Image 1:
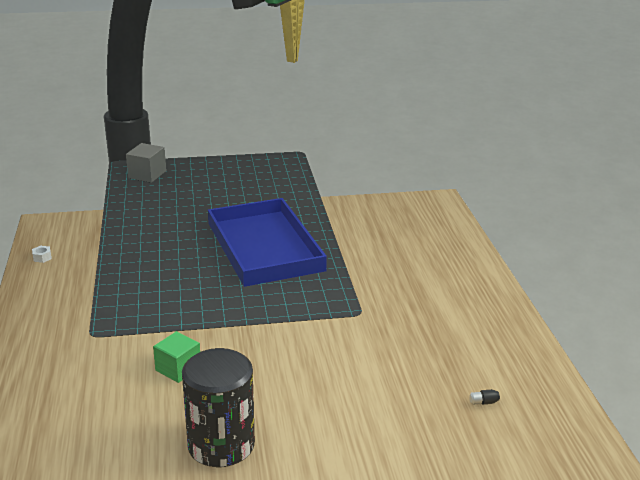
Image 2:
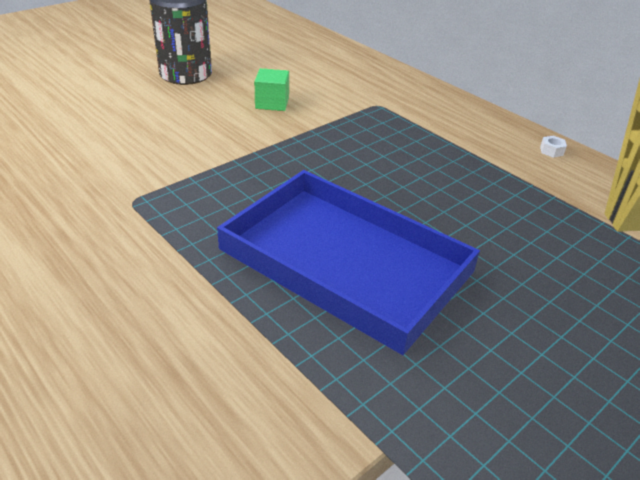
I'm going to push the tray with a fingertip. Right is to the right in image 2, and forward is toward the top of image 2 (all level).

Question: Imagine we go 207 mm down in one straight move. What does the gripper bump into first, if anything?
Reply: Nothing
